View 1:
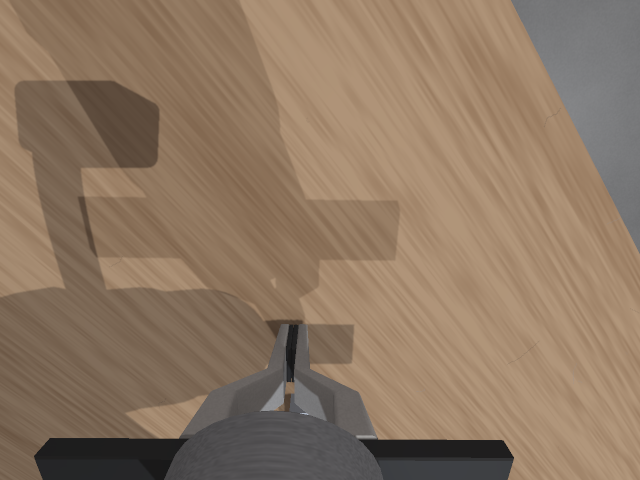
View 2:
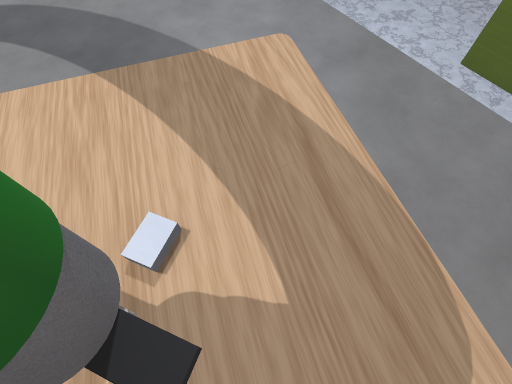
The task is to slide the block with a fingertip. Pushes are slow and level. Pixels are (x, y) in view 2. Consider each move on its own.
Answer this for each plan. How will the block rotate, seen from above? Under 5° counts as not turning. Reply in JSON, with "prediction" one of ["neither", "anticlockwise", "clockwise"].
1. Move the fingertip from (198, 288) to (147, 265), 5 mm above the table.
{"prediction": "clockwise"}
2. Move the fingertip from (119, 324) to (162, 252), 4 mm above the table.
{"prediction": "anticlockwise"}
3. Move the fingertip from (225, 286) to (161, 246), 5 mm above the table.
{"prediction": "neither"}
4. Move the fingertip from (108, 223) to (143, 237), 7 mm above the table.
{"prediction": "neither"}
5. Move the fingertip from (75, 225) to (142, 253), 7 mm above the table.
{"prediction": "anticlockwise"}
